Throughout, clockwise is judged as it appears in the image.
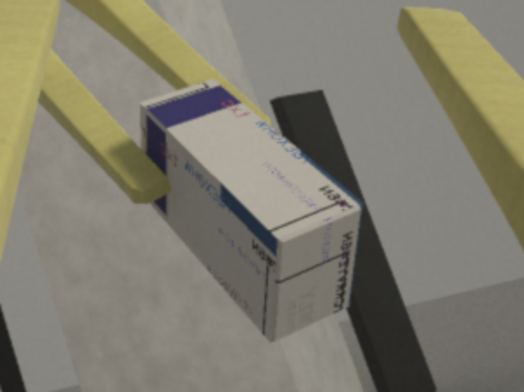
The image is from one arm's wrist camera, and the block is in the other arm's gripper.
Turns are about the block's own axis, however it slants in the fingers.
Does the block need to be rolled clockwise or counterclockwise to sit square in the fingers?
Counterclockwise
